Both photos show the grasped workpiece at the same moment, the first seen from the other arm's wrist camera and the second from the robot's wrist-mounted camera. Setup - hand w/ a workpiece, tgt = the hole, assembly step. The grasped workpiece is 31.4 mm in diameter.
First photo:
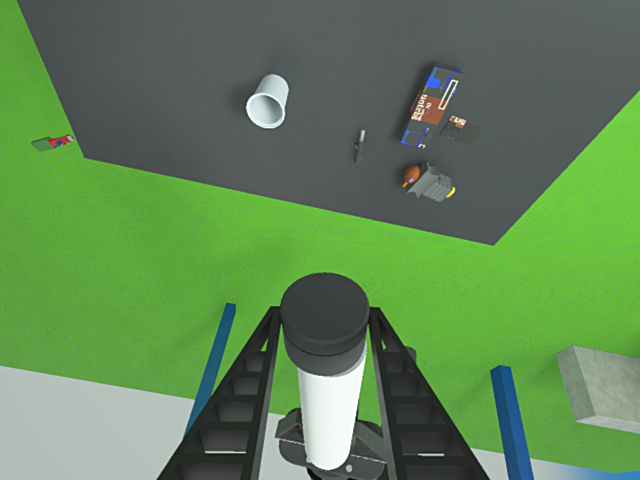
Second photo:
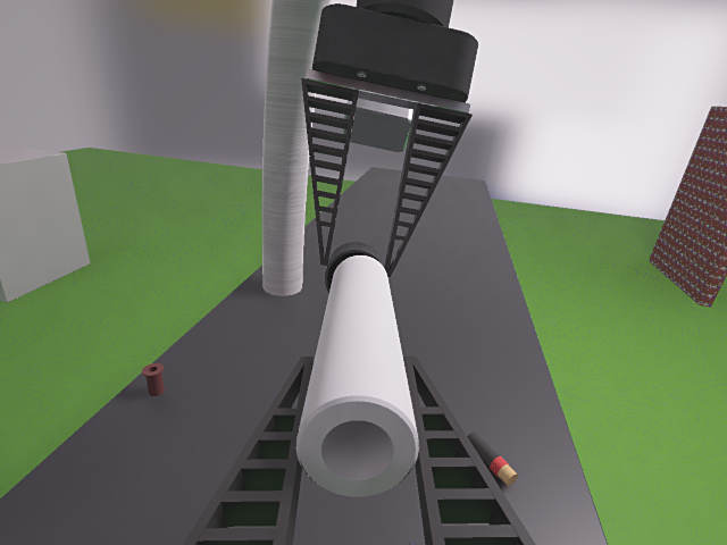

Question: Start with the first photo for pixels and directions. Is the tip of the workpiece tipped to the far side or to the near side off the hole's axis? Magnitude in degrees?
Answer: near side, 2°

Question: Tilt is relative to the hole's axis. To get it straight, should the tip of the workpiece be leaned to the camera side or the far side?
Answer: Lean it 2° to the far side.

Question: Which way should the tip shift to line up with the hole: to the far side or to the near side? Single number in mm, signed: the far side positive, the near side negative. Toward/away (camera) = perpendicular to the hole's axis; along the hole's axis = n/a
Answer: 0.1

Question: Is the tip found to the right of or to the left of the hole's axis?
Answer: right

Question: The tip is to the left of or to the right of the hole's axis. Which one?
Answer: right

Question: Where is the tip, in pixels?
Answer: [331, 343]

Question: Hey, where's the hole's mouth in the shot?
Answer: [324, 338]

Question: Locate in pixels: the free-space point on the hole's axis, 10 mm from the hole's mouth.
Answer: [324, 350]

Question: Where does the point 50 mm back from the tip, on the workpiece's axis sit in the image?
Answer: [329, 392]

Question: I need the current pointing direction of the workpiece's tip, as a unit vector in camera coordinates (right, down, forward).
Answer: [0.00, -0.72, -0.69]

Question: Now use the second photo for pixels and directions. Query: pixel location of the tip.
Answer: [360, 282]

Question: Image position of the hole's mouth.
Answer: [355, 279]

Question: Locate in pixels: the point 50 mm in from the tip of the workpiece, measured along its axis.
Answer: [359, 317]

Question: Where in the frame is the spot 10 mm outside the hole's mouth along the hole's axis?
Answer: [355, 284]

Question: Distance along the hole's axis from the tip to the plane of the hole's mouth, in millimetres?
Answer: 3.9 mm

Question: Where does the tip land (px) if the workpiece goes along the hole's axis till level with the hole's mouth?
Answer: [360, 280]

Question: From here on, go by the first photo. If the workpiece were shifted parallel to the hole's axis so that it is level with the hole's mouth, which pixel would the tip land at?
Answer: [331, 338]

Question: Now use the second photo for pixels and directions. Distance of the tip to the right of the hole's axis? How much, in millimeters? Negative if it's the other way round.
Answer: 2.9
